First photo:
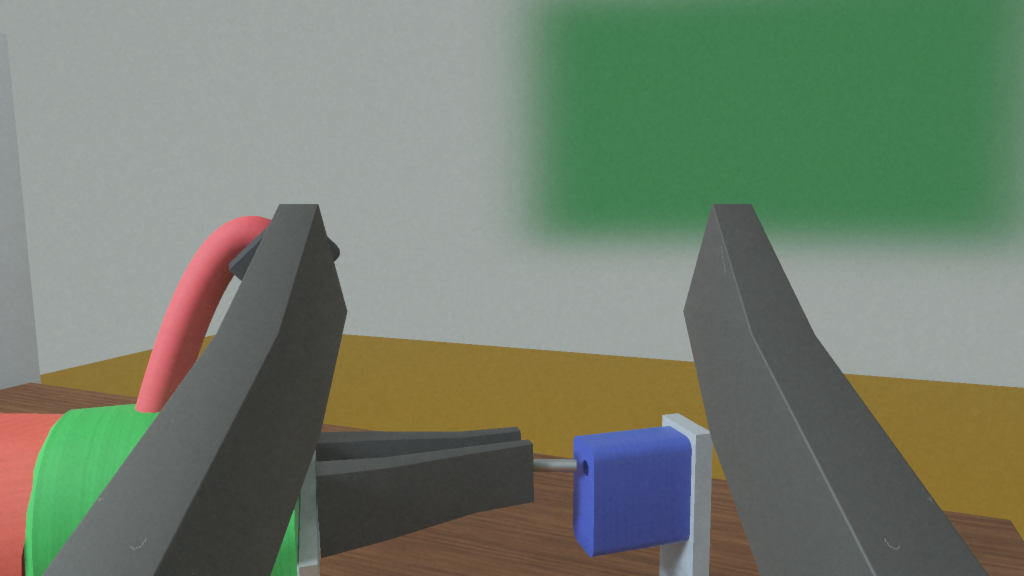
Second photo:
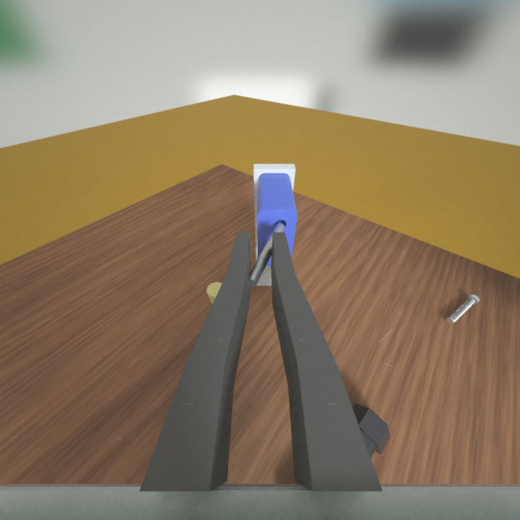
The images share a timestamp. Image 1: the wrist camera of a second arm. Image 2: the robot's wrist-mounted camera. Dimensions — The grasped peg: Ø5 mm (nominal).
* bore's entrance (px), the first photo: (585, 468)
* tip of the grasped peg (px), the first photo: (576, 465)
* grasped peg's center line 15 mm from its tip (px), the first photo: (538, 465)
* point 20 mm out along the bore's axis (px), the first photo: (536, 474)
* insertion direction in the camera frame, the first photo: [0.96, -0.04, 0.28]
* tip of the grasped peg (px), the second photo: (280, 226)
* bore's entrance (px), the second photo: (280, 224)
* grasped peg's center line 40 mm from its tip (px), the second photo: (251, 282)
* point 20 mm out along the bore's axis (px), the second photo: (283, 249)
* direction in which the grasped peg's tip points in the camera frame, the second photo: [0.37, -0.68, 0.63]
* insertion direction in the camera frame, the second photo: [0.00, -0.73, 0.69]
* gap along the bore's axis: 4 mm
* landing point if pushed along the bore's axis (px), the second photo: (280, 222)
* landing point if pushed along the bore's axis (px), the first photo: (584, 464)

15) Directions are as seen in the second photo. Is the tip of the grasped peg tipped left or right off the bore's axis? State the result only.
right
